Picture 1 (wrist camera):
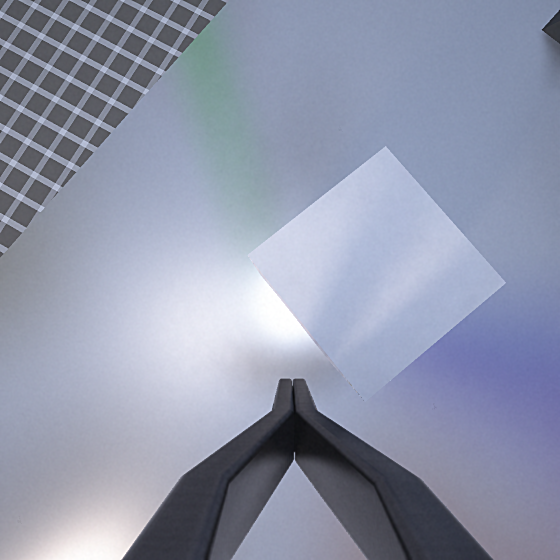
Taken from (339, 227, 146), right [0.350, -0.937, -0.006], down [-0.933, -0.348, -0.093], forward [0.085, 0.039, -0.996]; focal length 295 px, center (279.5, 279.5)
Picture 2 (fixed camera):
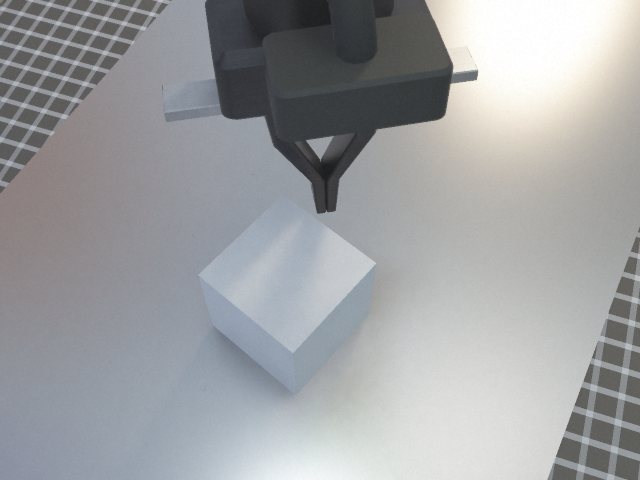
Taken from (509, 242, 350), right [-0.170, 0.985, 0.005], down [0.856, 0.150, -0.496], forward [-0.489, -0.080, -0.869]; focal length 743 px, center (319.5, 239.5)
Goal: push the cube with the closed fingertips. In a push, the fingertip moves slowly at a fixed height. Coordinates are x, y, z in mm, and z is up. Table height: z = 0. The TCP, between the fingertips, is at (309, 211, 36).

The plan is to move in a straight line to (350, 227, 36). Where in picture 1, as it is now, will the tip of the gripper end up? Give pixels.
(289, 280)

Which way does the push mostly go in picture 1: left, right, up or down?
up

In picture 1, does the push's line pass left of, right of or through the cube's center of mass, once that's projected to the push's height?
Left of it

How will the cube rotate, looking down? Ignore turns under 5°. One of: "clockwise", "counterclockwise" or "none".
clockwise

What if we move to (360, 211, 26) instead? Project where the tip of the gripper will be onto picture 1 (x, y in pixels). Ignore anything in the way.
(334, 271)

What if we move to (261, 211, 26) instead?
(247, 512)

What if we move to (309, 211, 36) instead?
(293, 401)
